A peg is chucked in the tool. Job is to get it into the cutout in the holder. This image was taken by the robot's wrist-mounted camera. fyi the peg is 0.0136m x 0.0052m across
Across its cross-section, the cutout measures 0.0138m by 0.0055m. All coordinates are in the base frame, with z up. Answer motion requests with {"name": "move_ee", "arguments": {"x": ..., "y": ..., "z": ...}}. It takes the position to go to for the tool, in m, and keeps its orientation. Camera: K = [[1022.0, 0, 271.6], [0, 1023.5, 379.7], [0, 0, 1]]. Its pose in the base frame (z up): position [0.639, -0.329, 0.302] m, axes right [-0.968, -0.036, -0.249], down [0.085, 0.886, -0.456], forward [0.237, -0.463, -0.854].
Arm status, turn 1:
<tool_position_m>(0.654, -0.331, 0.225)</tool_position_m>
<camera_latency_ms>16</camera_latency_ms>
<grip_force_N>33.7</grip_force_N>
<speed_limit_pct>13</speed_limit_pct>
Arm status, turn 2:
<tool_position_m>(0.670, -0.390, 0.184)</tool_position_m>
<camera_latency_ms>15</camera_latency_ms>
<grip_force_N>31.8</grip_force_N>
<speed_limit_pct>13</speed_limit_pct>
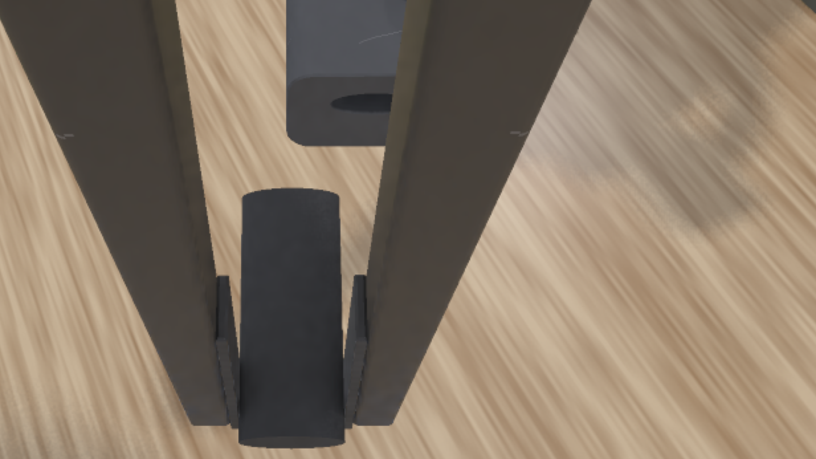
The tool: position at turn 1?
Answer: (0.654, -0.331, 0.225)

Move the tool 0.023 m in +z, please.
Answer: {"name": "move_ee", "arguments": {"x": 0.670, "y": -0.390, "z": 0.207}}

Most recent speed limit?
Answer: 13%

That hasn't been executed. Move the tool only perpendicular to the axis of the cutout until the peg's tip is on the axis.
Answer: {"name": "move_ee", "arguments": {"x": 0.659, "y": -0.391, "z": 0.173}}
